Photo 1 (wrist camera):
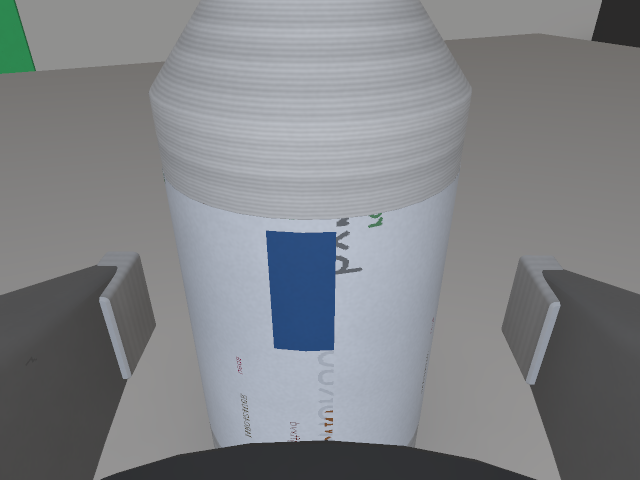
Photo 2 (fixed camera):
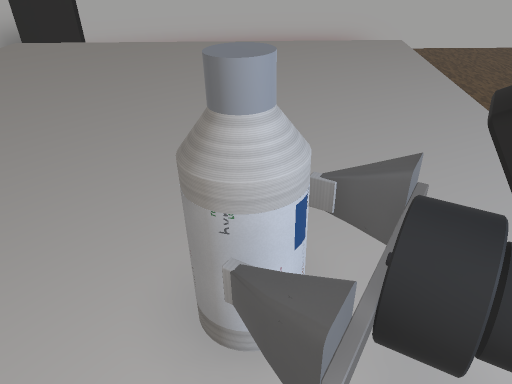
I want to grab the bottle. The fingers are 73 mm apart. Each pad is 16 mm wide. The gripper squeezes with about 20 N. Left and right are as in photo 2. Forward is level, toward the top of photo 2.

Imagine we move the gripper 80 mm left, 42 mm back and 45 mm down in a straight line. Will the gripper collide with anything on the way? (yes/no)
yes
